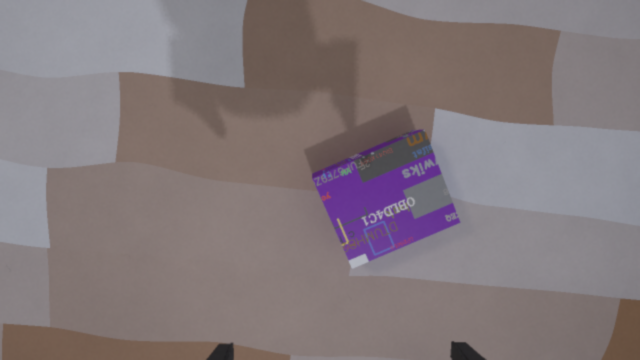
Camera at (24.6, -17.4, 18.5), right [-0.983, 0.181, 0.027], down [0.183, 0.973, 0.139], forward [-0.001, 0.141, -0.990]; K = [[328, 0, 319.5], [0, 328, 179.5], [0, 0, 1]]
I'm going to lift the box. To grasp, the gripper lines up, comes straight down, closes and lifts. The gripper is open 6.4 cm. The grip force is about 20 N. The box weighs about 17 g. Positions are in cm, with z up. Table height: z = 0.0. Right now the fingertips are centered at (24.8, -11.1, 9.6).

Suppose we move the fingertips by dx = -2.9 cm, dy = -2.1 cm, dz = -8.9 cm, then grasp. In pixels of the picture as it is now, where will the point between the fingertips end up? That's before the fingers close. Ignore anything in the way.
(372, 202)

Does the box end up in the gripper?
No

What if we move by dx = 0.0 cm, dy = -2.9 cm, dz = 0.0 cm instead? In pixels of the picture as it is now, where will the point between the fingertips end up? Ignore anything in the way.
(325, 257)

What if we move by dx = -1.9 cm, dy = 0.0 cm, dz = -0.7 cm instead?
(398, 324)

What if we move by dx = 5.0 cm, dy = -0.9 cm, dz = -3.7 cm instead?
(209, 291)

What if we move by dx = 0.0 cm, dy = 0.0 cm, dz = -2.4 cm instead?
(336, 307)
